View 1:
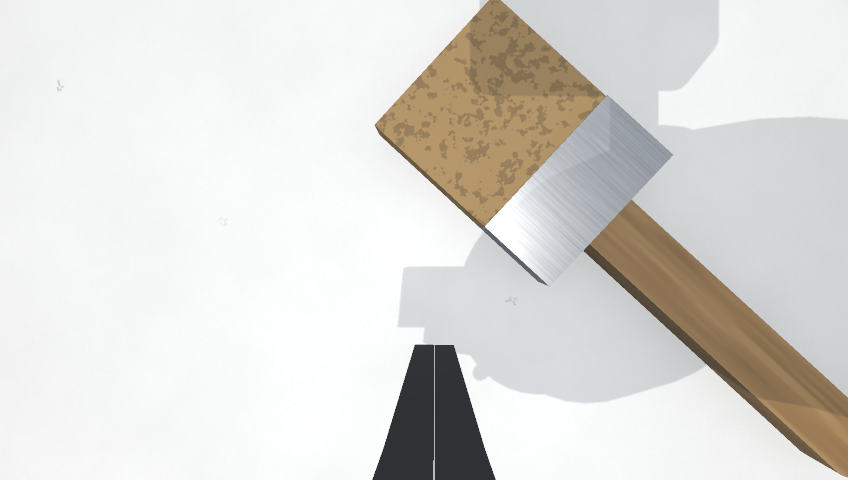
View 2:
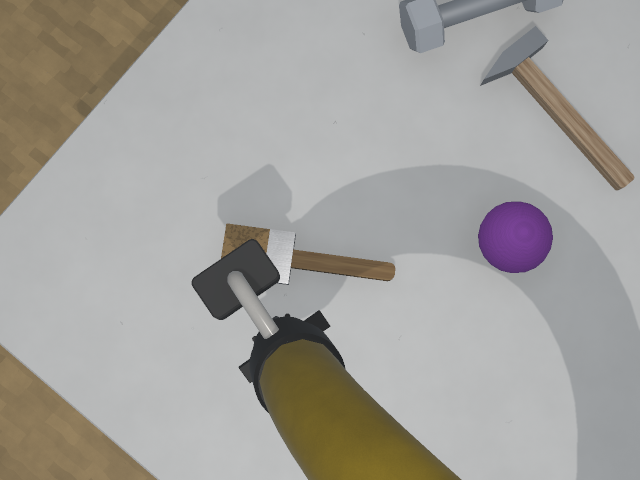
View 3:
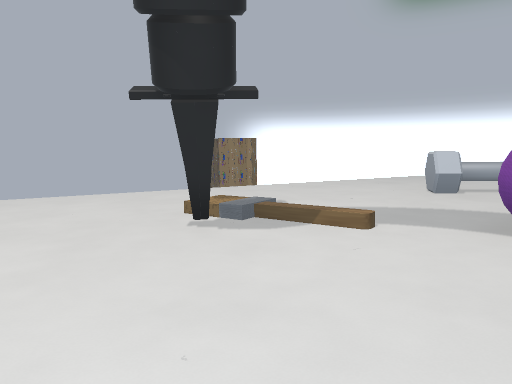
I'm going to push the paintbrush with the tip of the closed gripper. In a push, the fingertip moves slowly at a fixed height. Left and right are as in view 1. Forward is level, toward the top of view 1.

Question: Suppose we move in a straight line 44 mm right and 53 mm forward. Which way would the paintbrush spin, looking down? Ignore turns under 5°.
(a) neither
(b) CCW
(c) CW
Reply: c
